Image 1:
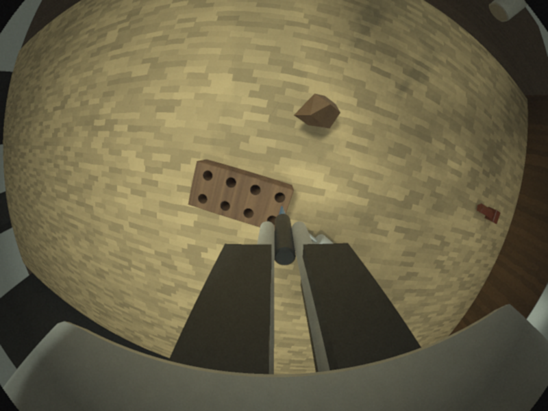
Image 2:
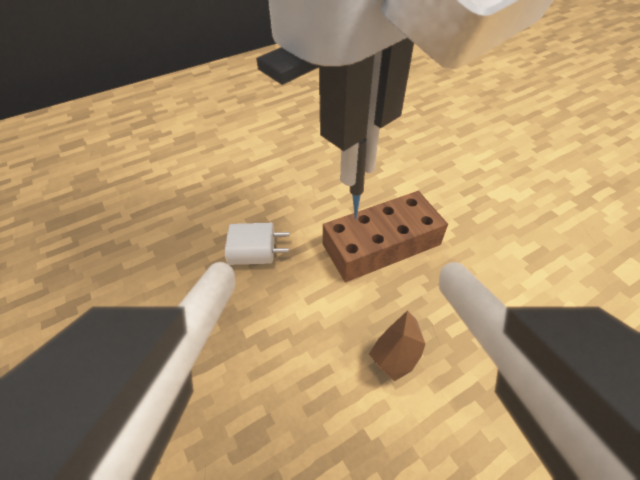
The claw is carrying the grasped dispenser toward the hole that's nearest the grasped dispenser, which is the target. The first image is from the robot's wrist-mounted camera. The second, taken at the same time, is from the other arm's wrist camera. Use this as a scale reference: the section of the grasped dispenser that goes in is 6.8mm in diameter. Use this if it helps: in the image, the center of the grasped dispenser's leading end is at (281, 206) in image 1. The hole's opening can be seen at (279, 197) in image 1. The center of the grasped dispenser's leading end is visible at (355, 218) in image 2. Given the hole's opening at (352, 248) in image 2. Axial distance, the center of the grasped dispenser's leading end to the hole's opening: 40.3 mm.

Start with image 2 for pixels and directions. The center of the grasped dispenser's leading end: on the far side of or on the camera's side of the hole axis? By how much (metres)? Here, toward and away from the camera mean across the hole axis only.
camera's side, 0.0027 m

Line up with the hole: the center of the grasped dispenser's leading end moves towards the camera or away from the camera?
away
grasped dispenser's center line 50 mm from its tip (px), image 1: (283, 235)
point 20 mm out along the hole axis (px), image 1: (279, 202)
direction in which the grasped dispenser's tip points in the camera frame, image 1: [0.02, -0.33, 0.94]
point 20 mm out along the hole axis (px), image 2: (353, 233)
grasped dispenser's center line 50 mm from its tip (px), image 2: (357, 166)
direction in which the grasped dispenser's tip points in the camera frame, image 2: [0.04, 0.65, 0.76]
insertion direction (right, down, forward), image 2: [0.02, 0.63, 0.77]
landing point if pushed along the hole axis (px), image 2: (352, 251)
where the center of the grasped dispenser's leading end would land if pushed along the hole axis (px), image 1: (281, 195)
